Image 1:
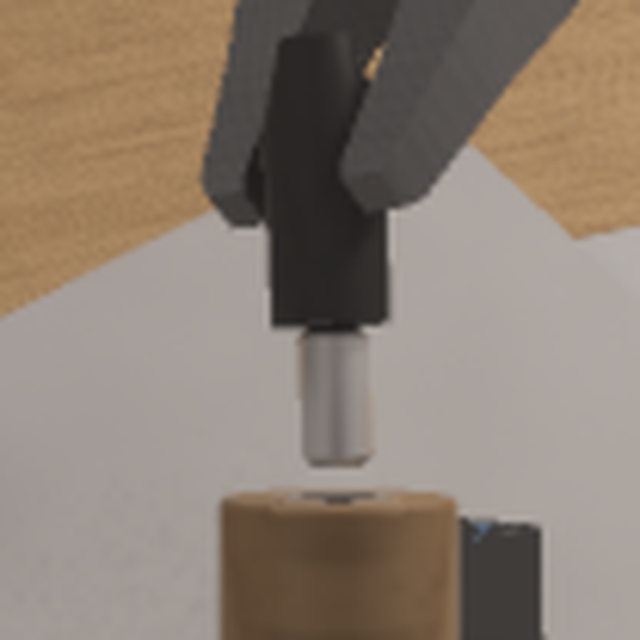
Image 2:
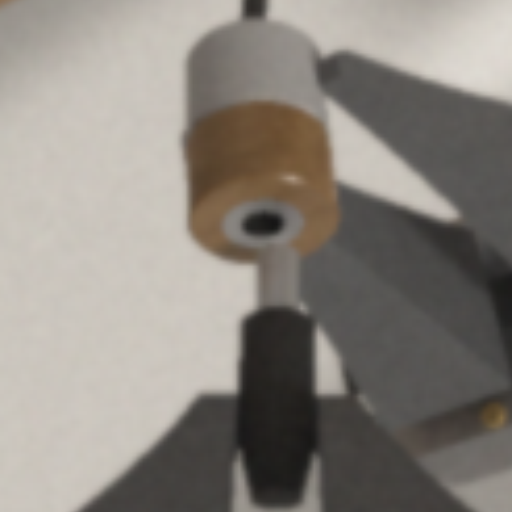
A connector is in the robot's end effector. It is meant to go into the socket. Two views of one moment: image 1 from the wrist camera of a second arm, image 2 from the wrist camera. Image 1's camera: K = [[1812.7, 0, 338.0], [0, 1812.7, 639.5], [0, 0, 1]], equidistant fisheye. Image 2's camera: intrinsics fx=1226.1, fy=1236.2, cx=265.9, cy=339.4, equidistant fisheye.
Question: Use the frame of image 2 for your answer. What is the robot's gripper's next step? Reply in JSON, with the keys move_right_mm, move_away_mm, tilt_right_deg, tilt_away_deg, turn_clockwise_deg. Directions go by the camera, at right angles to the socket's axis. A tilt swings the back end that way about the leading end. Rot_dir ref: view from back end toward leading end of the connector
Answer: {"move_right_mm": -1.6, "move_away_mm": -2.4, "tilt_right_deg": 3, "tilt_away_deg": 0, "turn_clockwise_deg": 0}
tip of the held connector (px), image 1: (339, 467)
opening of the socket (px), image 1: (338, 497)
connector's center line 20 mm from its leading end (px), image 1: (325, 210)
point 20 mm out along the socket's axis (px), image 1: (338, 244)
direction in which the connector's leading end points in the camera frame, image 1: [0.05, 0.99, 0.13]
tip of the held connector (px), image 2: (278, 251)
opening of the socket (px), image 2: (263, 224)
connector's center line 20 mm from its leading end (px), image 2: (277, 393)
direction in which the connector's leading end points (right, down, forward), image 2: [0.01, -0.86, 0.51]
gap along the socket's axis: 2.6 mm
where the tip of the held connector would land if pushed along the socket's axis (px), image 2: (276, 234)
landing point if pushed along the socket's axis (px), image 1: (339, 500)
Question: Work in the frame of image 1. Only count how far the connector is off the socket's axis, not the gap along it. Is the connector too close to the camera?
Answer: Yes.
